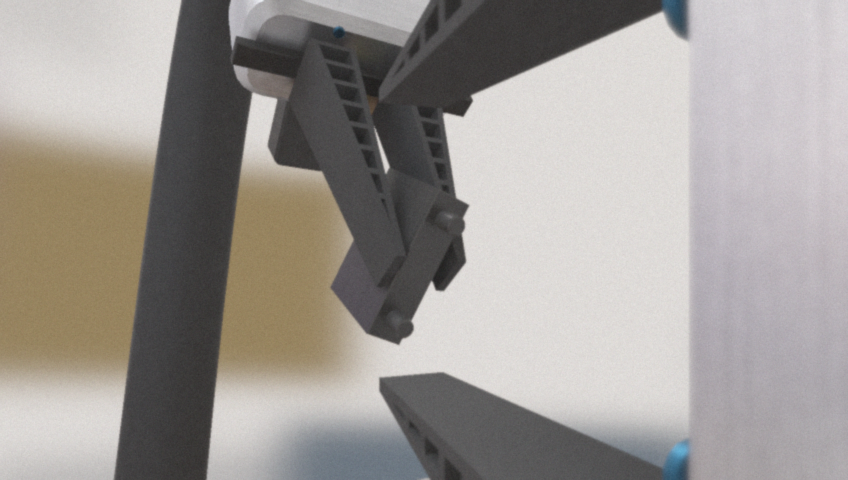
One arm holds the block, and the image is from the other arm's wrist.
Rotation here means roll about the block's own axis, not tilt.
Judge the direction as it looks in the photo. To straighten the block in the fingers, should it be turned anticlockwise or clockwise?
Anticlockwise
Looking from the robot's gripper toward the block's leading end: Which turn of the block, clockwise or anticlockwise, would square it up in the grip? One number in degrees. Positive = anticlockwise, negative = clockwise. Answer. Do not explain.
-16
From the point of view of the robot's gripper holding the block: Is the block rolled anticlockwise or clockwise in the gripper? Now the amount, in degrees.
Anticlockwise, 16 degrees
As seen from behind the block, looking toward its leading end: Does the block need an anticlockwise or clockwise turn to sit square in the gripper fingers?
Clockwise
